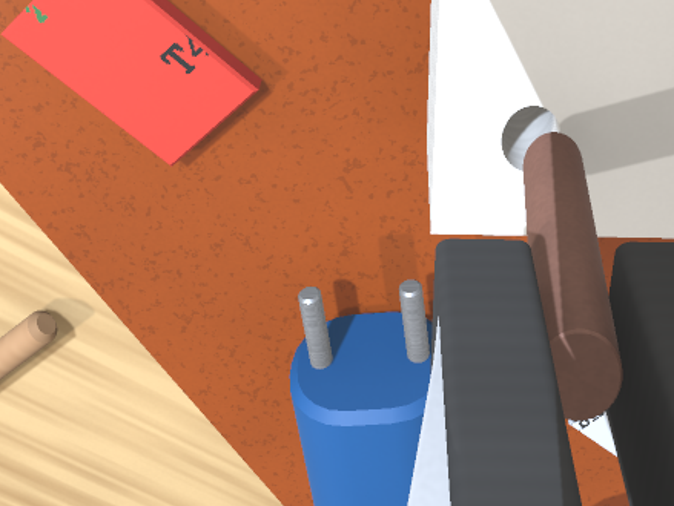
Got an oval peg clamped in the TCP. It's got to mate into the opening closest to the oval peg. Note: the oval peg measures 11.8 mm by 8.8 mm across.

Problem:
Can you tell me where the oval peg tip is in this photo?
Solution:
x=552, y=166

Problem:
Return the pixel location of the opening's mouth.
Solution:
x=531, y=139

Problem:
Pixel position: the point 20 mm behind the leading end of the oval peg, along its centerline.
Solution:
x=563, y=249

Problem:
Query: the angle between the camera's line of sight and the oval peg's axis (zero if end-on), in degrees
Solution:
31.1°

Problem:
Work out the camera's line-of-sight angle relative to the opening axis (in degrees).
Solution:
36.1°

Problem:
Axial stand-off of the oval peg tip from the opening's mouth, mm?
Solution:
4 mm

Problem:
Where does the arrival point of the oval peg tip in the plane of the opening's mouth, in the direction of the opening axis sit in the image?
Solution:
x=548, y=150

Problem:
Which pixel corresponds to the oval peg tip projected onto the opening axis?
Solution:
x=534, y=154

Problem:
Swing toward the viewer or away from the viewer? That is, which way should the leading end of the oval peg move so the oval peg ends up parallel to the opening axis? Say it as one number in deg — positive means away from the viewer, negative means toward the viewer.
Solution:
-7.2

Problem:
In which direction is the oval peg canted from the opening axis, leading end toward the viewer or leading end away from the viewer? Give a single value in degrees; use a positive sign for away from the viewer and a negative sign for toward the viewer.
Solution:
7.2

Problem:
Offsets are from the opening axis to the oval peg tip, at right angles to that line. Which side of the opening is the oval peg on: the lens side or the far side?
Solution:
the far side

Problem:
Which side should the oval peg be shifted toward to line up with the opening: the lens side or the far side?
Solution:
the lens side

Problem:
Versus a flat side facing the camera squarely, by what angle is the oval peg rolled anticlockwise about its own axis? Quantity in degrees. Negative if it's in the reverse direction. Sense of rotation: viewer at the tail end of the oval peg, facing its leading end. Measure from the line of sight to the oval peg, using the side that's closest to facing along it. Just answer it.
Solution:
-10.4

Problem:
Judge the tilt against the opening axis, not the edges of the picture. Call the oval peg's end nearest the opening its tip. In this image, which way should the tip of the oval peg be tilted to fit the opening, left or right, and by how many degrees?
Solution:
Left, 4.2 degrees

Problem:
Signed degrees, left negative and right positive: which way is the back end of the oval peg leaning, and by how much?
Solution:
-4.2°
